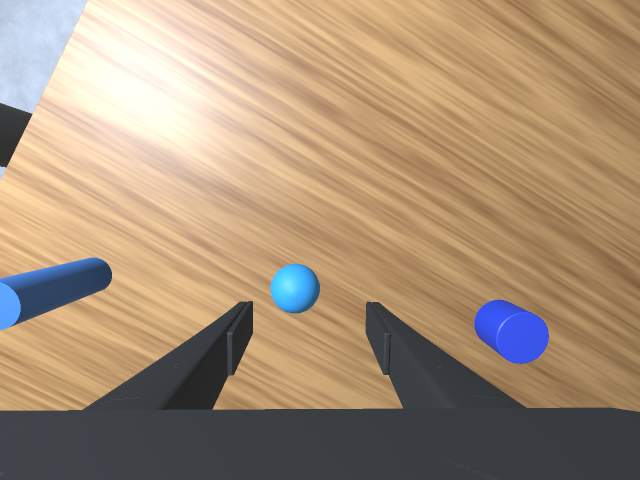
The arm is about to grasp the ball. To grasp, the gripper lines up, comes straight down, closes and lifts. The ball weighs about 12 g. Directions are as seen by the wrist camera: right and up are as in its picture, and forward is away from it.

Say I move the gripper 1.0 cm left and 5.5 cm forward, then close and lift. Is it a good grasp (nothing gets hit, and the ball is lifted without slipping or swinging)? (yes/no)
no

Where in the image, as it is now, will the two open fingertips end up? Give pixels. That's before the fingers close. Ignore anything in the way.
(255, 295) and (337, 295)

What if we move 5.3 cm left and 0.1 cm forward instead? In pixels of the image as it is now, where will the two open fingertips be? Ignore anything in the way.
(139, 316) and (252, 317)

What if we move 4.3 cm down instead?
(253, 411) and (365, 410)

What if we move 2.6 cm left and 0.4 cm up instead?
(197, 307) and (310, 307)

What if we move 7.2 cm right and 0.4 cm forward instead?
(407, 315) and (515, 315)

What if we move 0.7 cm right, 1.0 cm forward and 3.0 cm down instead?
(271, 372) and (376, 372)

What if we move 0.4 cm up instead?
(253, 308) and (365, 308)

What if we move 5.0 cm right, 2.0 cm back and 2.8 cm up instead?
(367, 257) and (496, 258)

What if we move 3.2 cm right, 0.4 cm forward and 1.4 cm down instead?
(321, 343) and (430, 343)
